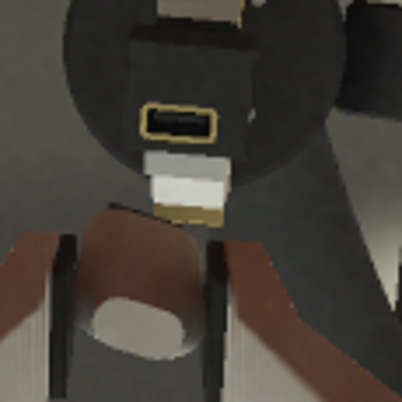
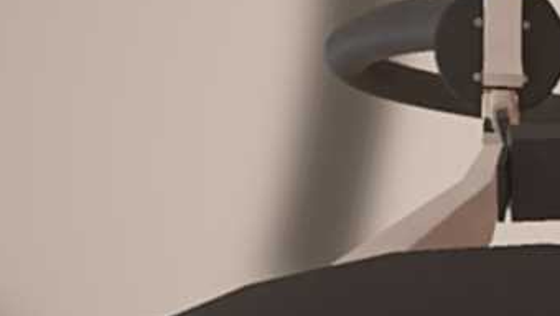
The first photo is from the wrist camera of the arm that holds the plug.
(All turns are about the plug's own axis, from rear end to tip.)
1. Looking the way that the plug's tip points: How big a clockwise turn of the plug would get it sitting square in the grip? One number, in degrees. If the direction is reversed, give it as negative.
-16
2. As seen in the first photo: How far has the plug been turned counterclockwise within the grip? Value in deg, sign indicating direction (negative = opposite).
-16
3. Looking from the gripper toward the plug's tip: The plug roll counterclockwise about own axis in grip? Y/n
no
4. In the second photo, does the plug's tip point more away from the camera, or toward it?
toward
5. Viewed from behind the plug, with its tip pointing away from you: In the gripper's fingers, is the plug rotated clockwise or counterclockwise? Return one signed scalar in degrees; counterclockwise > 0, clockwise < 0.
-16
